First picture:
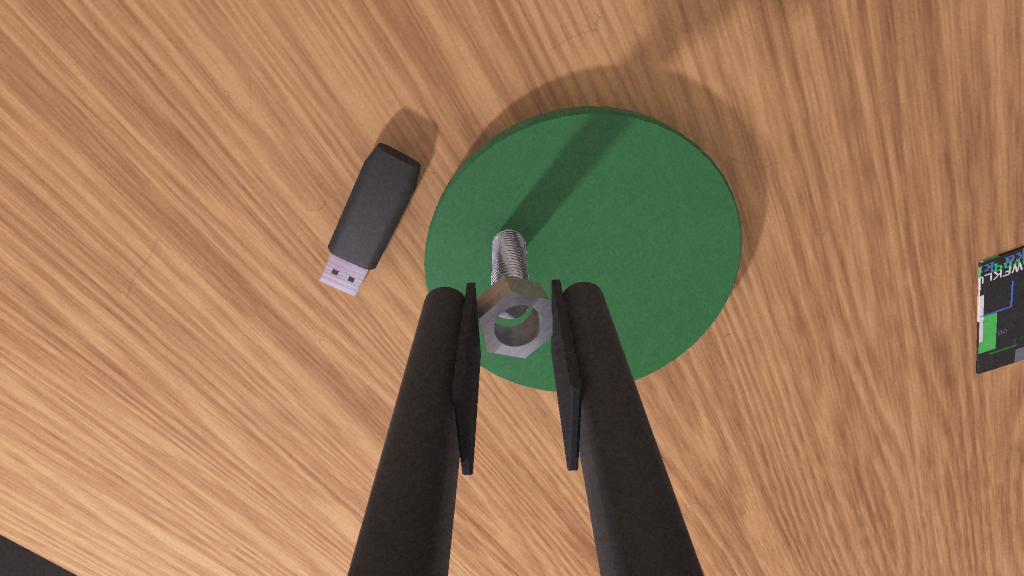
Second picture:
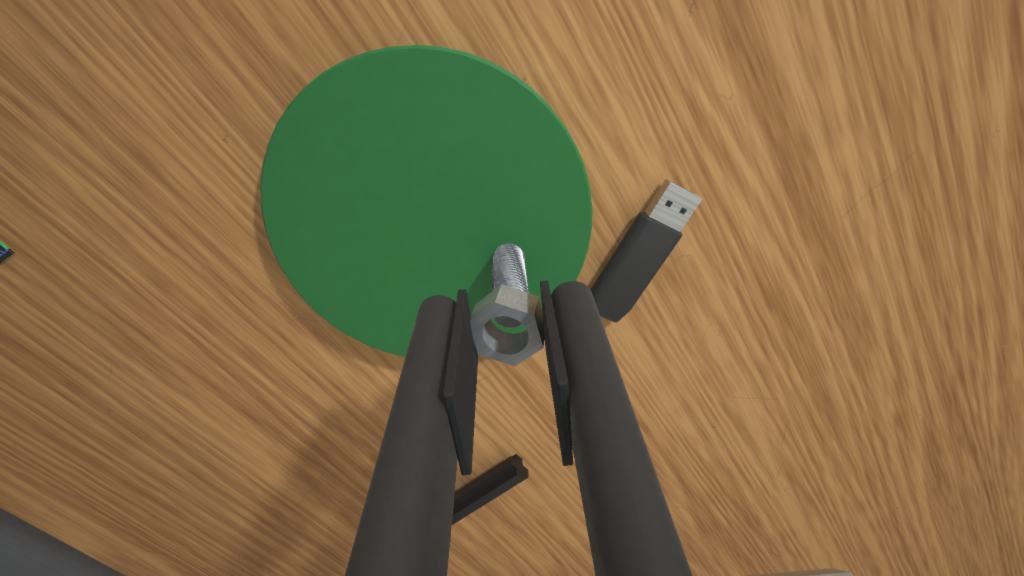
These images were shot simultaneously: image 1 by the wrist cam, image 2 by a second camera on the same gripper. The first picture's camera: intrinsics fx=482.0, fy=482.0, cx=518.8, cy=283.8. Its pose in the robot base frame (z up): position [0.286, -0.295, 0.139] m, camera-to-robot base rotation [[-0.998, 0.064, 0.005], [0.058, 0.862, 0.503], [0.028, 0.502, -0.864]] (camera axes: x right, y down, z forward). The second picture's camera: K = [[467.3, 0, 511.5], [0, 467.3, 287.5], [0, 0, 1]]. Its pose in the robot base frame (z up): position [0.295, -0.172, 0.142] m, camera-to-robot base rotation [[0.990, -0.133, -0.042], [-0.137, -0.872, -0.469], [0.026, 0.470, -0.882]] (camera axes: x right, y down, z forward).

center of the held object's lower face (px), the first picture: (510, 307)
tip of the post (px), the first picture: (510, 303)
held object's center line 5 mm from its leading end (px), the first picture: (515, 318)
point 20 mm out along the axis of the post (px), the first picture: (511, 355)
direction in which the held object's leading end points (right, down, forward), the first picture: [-0.22, -0.46, 0.86]
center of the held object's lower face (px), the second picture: (511, 315)
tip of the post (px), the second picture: (511, 312)
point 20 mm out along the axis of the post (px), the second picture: (513, 360)
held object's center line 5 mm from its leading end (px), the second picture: (507, 327)
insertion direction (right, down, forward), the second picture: [-0.03, -0.47, 0.88]
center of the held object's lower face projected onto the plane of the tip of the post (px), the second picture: (511, 312)
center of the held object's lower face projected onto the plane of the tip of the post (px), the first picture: (510, 303)
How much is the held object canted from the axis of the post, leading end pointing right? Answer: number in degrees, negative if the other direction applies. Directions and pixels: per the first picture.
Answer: -11
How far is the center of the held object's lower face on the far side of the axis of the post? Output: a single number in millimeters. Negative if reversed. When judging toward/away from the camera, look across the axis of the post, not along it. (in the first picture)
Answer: 0.1
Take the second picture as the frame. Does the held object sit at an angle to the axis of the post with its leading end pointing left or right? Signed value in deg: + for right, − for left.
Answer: 11
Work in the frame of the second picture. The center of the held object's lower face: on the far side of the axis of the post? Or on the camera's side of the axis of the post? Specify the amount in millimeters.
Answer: 0.1 mm to the camera's side
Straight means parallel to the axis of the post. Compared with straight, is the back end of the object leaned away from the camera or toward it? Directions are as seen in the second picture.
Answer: Away from the camera
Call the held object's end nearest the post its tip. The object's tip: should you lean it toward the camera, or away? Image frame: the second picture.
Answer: away
